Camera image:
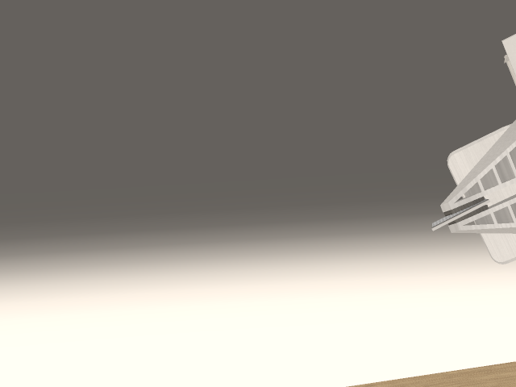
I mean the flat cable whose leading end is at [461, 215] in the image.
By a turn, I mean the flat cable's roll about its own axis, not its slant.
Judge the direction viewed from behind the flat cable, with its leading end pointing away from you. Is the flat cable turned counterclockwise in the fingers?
No
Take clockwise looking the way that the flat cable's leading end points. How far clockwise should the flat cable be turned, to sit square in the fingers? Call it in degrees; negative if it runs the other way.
-6
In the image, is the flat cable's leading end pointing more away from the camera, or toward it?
Toward
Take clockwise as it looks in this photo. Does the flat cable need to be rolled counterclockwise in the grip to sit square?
No
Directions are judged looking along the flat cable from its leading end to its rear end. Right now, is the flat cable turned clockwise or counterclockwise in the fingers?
Counterclockwise
